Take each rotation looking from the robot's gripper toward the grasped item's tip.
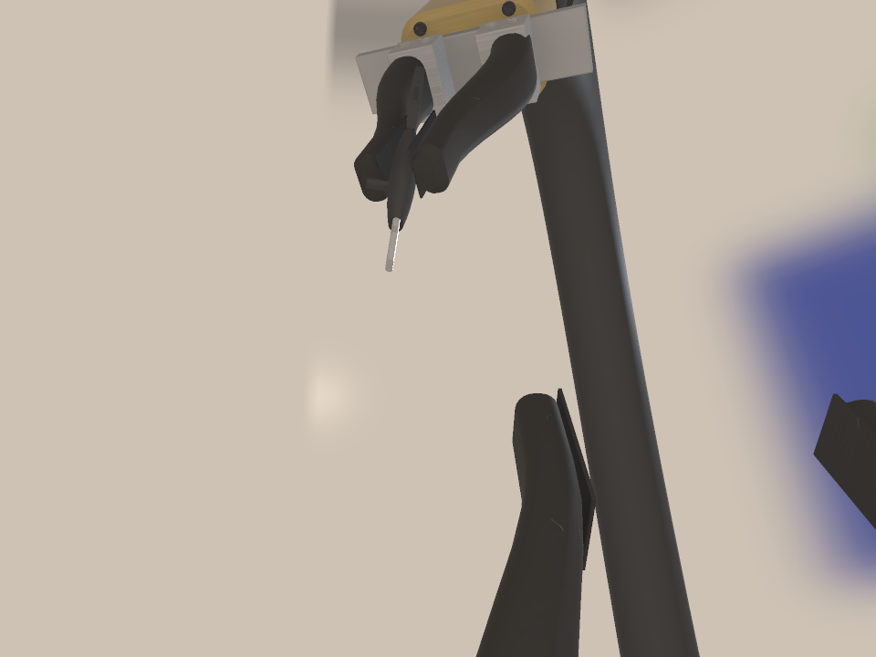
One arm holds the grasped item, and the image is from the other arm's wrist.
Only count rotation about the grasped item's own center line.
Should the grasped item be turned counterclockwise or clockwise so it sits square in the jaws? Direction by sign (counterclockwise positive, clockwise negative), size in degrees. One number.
-26
